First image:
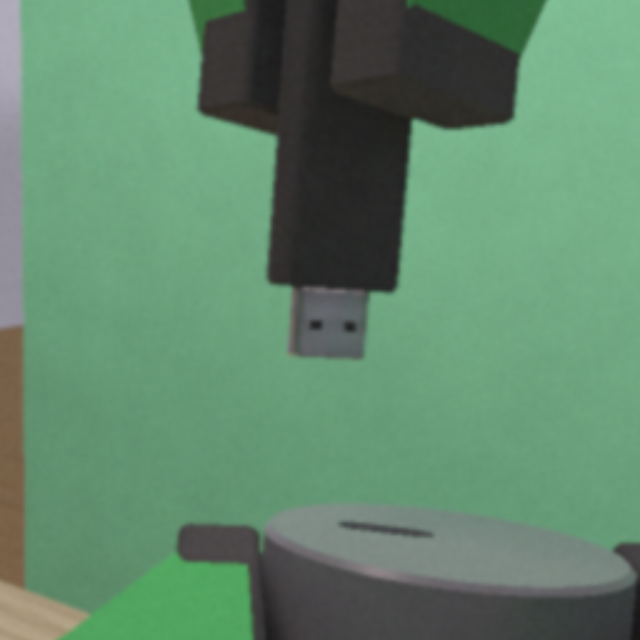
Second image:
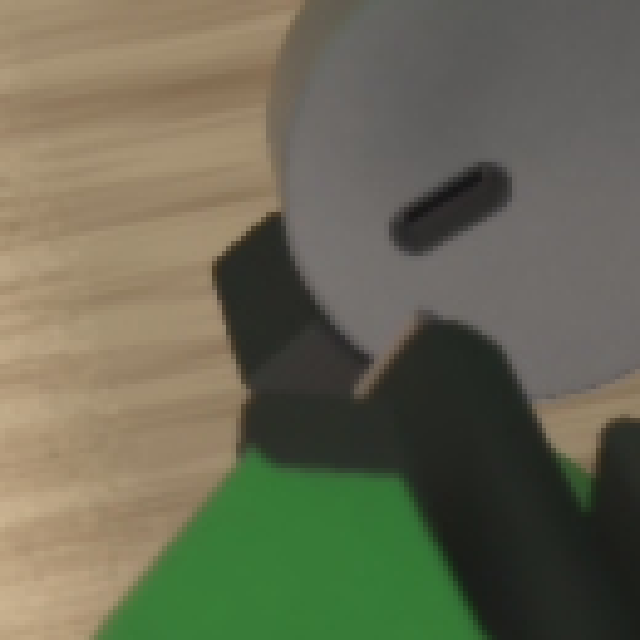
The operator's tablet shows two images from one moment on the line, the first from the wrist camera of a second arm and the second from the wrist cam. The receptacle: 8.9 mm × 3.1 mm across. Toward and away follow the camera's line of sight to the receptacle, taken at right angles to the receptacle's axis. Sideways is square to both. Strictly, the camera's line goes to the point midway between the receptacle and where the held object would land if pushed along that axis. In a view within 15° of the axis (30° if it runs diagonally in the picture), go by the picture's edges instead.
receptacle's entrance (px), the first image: x=385, y=529
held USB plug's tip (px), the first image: x=325, y=357
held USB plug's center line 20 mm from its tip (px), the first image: x=342, y=159
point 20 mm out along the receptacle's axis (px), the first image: x=403, y=334
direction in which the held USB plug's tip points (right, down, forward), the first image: [-0.07, 0.99, 0.11]
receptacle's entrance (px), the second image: x=450, y=209
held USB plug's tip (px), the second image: x=396, y=359
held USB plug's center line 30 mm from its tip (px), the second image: x=496, y=628
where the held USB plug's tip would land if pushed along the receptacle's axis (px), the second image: x=366, y=268
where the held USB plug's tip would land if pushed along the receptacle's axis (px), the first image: x=311, y=521

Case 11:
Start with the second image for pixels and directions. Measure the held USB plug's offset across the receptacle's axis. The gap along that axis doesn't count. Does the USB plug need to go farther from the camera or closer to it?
Closer to the camera, by 1.9 mm.

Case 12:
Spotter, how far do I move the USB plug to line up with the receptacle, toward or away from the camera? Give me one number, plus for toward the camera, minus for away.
+1.9 mm

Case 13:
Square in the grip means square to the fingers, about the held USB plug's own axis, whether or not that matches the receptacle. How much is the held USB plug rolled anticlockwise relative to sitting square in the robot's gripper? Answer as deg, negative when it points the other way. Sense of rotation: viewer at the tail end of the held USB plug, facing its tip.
-27

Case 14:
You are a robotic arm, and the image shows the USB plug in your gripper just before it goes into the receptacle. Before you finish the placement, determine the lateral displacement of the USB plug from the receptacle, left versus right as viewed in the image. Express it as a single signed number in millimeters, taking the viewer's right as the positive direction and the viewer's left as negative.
-7.3 mm

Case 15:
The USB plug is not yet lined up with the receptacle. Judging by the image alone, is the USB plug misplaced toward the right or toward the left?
Toward the left

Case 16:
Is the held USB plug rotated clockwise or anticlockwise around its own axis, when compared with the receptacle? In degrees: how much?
anticlockwise, 26 degrees

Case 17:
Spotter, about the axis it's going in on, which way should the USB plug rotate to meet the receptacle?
Clockwise

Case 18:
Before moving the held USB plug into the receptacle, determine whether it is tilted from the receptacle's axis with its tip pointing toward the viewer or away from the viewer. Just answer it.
toward

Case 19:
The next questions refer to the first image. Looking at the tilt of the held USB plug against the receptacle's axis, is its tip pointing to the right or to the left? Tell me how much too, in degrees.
0 degrees
